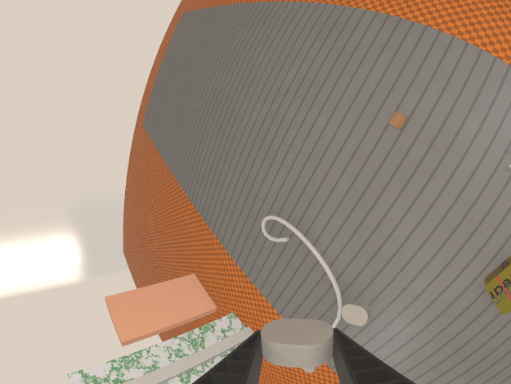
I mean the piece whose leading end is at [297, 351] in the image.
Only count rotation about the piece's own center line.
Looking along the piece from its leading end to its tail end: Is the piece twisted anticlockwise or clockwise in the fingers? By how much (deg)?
11° anticlockwise
